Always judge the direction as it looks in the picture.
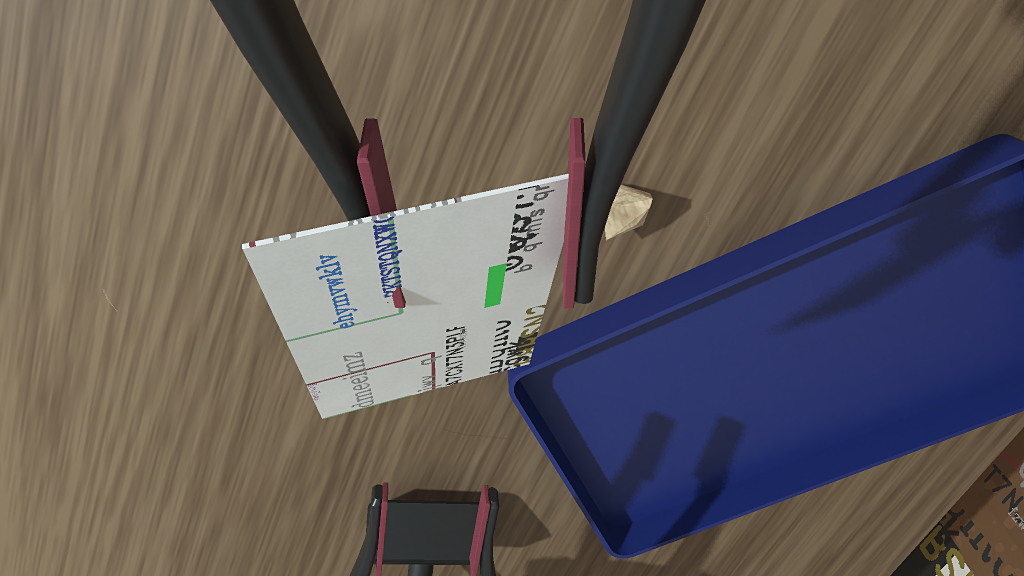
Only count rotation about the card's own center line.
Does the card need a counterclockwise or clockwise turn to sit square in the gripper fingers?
clockwise
